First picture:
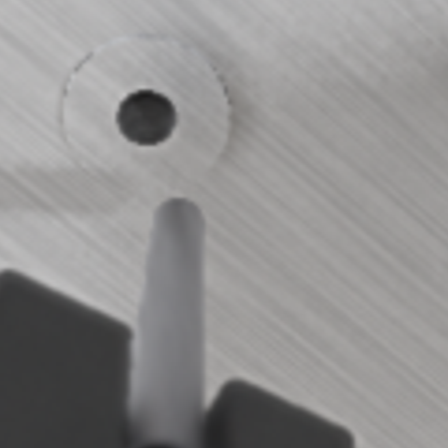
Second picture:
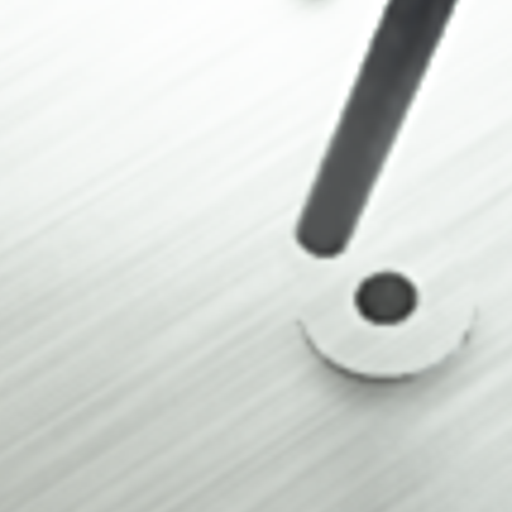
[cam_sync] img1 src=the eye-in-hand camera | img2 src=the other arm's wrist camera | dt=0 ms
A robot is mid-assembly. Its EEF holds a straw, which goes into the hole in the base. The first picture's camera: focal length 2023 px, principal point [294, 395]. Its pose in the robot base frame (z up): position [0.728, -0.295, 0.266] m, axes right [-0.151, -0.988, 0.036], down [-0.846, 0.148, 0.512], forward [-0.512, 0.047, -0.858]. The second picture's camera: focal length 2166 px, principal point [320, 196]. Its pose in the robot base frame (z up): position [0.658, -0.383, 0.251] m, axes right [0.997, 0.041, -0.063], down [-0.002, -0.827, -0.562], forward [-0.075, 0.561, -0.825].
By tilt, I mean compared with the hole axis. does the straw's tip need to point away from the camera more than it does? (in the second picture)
no

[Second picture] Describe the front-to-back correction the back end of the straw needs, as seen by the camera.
Leaning away from the camera

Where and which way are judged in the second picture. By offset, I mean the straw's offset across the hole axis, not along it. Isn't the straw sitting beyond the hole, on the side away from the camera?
No

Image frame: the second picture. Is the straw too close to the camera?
Yes.

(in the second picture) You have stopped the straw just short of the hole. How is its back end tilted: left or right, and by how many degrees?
Right, 15°
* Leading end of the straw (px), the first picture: [178, 224]
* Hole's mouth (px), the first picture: [146, 118]
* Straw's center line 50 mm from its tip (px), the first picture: [168, 343]
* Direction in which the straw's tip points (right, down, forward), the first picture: [-0.04, -0.26, 0.97]
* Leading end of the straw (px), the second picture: [322, 233]
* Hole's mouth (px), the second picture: [386, 298]
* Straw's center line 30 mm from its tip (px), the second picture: [403, 45]
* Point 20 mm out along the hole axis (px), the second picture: [377, 179]
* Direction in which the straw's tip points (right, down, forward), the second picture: [-0.21, 0.50, 0.84]
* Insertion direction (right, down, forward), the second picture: [0.06, 0.56, 0.82]
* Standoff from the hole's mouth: 15.2 mm
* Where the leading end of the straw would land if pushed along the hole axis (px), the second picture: [332, 321]
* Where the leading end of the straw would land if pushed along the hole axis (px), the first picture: [180, 159]

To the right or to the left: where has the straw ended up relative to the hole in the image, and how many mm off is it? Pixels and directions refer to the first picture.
To the right, 3.6 mm

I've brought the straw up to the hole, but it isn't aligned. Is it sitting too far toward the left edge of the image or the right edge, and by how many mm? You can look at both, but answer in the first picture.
The right edge, 3.6 mm

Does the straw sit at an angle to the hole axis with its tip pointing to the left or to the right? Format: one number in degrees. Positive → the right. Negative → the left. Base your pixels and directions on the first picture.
1
